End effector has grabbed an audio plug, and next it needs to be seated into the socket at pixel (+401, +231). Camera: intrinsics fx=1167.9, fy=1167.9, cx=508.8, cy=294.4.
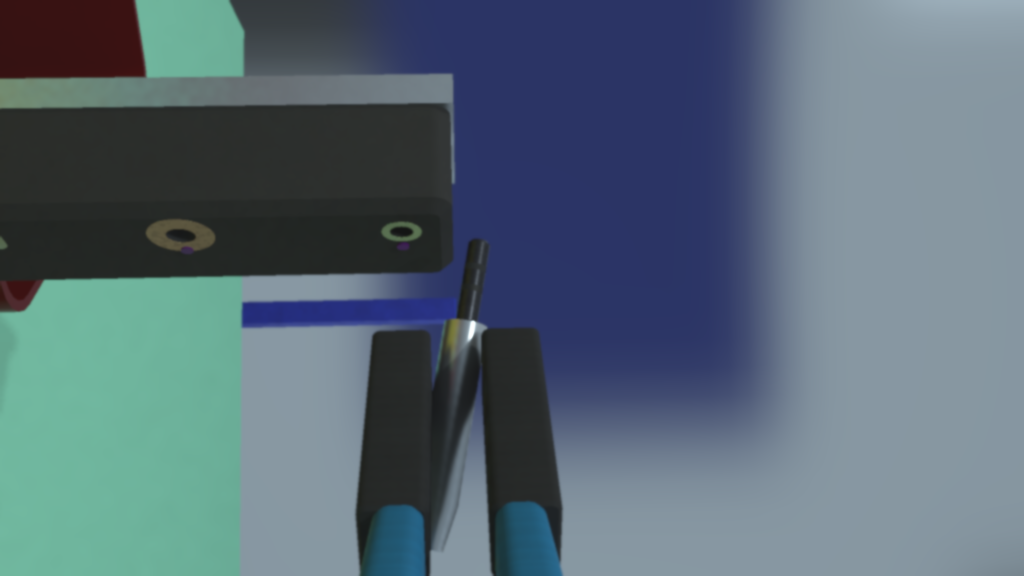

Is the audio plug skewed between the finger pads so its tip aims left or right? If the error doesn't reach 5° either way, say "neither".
right
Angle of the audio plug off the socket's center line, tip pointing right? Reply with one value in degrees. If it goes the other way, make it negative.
10
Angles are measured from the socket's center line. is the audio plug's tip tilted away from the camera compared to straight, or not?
no
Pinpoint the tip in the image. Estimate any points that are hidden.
(479, 241)
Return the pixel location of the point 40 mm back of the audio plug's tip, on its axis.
(438, 489)
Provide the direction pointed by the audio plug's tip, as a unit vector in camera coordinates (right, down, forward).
[0.15, -0.96, 0.25]
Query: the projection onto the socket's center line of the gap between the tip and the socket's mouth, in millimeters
2 mm
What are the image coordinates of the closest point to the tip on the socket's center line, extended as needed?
(401, 245)
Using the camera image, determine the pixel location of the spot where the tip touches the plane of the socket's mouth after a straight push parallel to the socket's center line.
(479, 227)
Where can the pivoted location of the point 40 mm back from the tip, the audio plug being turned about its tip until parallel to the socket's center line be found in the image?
(487, 483)
